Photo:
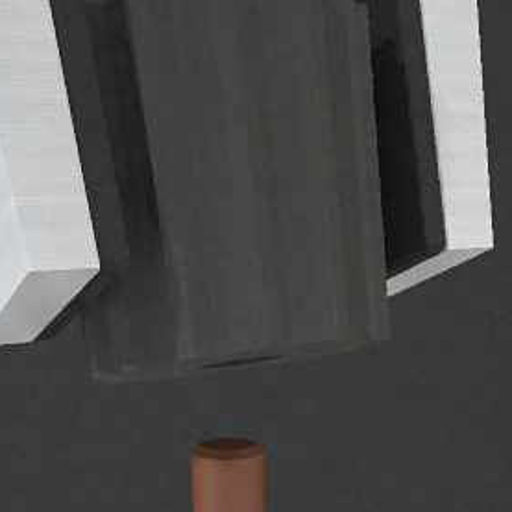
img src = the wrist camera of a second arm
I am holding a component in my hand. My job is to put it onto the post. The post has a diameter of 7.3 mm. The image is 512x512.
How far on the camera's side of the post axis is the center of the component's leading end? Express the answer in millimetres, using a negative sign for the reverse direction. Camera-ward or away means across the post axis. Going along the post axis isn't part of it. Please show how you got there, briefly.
Leading end at (238, 362), post at (227, 443)
Gap along the axis ≈ 8.5 mm
Pushed straight on, it lands at (239, 459)
Its miss has a component of 16.2 px closer to the camera
Scale that way ≈ 2.29 px/mm
Offset = 16.2 / 2.29 = 7.1 mm
=> 7.1
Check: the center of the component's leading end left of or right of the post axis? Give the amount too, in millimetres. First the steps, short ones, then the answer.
Leading end at (238, 362), post at (227, 443)
Gap along the axis ≈ 8.5 mm
Pushed straight on, it lands at (239, 459)
Its miss has a component of 11.7 px right
Scale that way ≈ 10.42 px/mm
Offset = 11.7 / 10.42 = 1.1 mm
=> Right, 1.1 mm
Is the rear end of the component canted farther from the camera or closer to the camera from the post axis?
Farther
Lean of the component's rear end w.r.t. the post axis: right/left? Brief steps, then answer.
Leading end at (238, 362)
20 mm back along its center line: (207, 101)
If it were straight, that would be at (237, 86)
The difference has a component of 30.2 px left
At about 12.71 px/mm, that's 30.2 / 12.71 = 2.4 mm
Its rear end leans asin(2.4 / 20) = 7° that way, so its leading end points right
=> Left
